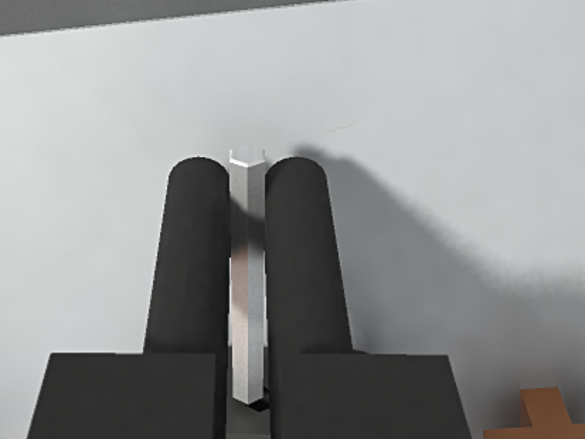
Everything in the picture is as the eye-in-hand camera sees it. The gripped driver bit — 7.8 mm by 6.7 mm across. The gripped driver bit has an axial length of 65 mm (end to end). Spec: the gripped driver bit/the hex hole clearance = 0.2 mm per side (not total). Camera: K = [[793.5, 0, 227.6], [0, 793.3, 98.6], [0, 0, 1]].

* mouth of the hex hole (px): (259, 398)
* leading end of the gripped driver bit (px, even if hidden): (248, 391)
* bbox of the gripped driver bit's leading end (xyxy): [235, 380, 260, 403]
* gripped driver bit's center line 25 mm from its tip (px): (247, 310)
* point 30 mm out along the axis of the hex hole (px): (258, 296)
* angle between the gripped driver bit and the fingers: 90°
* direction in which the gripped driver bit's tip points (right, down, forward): [0.01, 0.87, 0.49]
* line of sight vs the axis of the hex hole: 43°
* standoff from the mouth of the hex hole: 1.8 mm
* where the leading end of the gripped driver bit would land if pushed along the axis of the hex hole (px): (248, 397)
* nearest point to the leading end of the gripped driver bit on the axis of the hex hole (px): (259, 392)
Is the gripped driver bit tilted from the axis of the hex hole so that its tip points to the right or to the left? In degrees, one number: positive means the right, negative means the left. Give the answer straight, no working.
-1
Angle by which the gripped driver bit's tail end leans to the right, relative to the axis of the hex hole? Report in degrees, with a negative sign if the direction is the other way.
1
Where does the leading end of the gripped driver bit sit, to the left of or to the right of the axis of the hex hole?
left
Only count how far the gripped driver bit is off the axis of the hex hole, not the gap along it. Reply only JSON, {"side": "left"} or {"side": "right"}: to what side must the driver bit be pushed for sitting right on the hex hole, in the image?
{"side": "right"}
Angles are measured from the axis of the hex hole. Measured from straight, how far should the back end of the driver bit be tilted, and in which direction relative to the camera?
3°, away from the camera
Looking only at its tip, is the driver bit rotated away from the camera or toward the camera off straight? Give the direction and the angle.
Away from the camera, 3°
